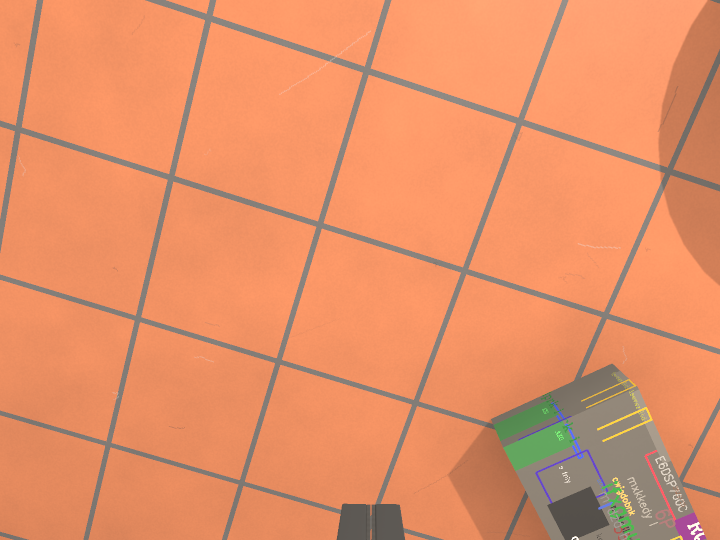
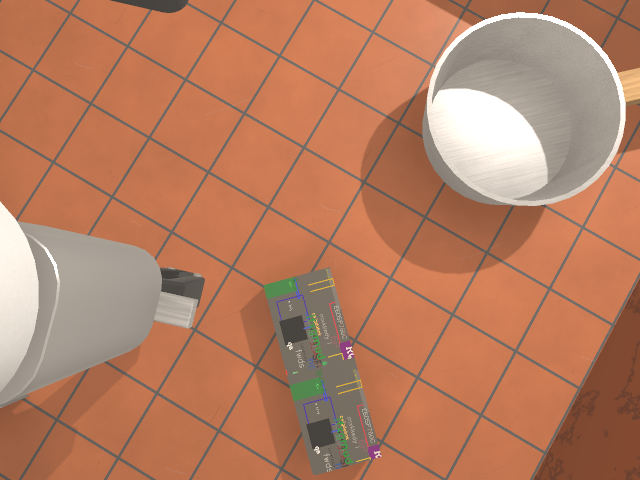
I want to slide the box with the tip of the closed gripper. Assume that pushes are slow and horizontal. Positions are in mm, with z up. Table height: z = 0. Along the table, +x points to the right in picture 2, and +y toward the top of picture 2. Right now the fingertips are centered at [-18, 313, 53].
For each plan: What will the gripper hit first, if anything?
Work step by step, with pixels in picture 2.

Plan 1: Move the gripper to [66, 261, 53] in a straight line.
Path of the gripper's tip: [185, 281] to [309, 360]
Height above the table: 53 mm to 53 mm
Nothing is in the way.
Answer: Nothing
